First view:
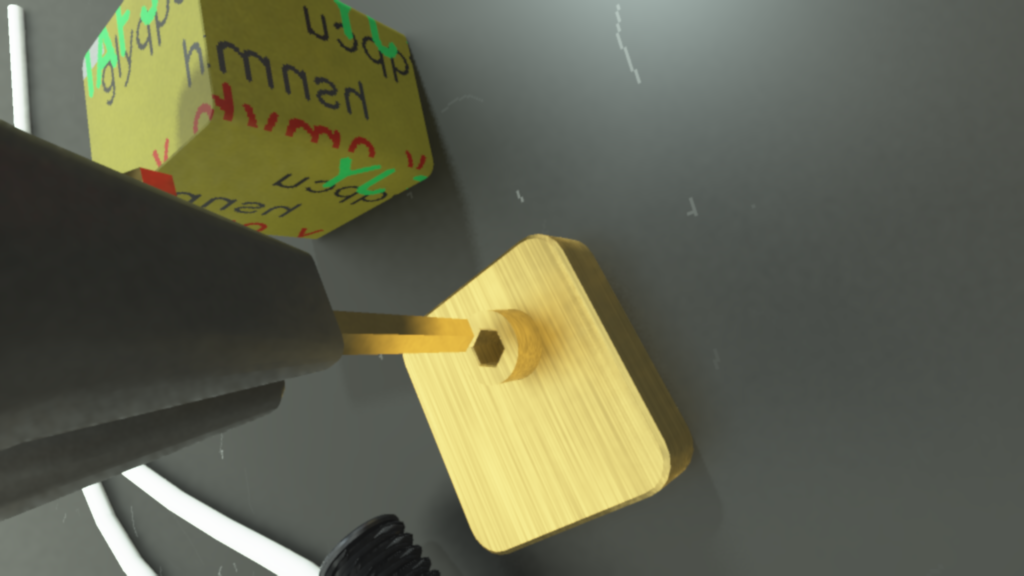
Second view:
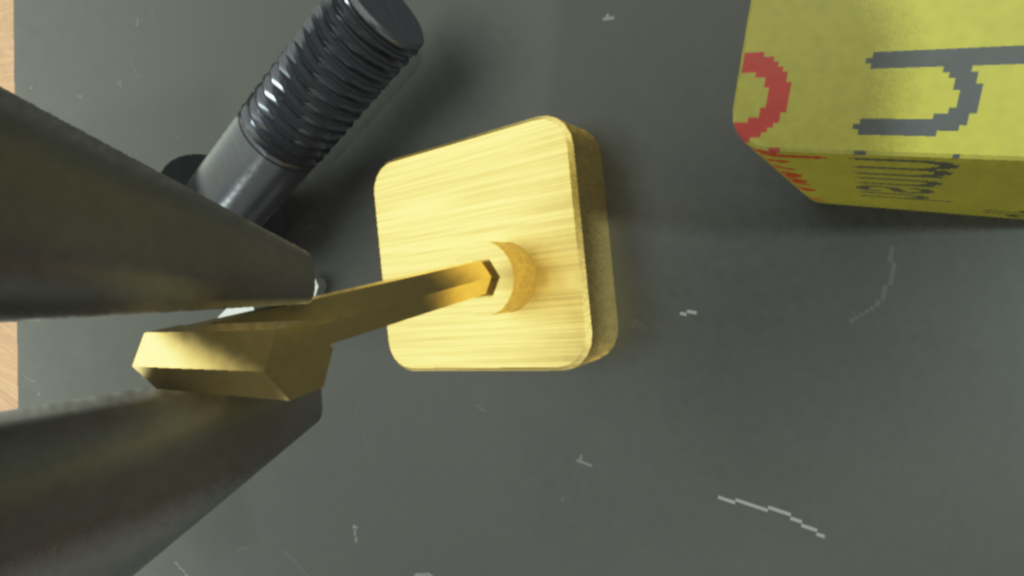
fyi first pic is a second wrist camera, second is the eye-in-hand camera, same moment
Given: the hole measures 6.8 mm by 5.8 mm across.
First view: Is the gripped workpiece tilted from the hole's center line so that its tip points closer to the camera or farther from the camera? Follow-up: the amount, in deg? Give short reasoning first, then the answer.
If it were straight, the gripped workpiece would be seen about 41° from end-on
It's seen about 35° from end-on
Its tail end leans 41 - 35 = 6° closer to the camera, so its tip points farther from the camera
=> Farther, 6°
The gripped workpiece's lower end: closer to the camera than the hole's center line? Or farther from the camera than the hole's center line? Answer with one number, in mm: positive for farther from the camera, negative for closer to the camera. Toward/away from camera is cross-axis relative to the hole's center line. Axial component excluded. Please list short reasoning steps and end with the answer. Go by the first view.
The first view: tip at [460, 335], hole at [487, 347]
The second view: tip at [476, 277], hole at [482, 278]
Let g be the gap along the axis, d the offset away from the first view's camera, and s the offset downward in the first view
s ≈ -2.6 mm
In the first view it looks 4.1 mm out along the axis: 0.62 g + 0.79 d + 0.02 s = 4.1
In the second view it looks 0.8 mm out along the axis: 0.59 g - 0.28 d + 0.76 s = 0.8
Solving: g = 5.2 mm, d = 1.1 mm
=> +1.1
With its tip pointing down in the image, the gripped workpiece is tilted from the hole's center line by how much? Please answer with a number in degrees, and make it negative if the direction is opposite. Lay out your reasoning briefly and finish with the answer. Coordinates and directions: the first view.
Tip at [460, 335]
20 mm back along its center line: [372, 333]
If it were straight, that would be at [362, 344]
The difference has a component of 9.6 px up in the image
At about 7.58 px/mm, that's 9.6 / 7.58 = 1.3 mm
Its tail end leans asin(1.3 / 20) = 4° that way, so its tip points down in the image
=> +4
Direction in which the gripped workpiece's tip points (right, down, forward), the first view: [0.49, 0.09, 0.87]
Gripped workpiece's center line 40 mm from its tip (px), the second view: [243, 341]
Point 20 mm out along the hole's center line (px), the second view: [396, 283]
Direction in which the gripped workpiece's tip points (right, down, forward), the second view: [0.52, -0.17, 0.84]
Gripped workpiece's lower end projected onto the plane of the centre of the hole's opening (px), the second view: [495, 276]
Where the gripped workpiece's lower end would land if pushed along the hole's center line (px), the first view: [480, 333]
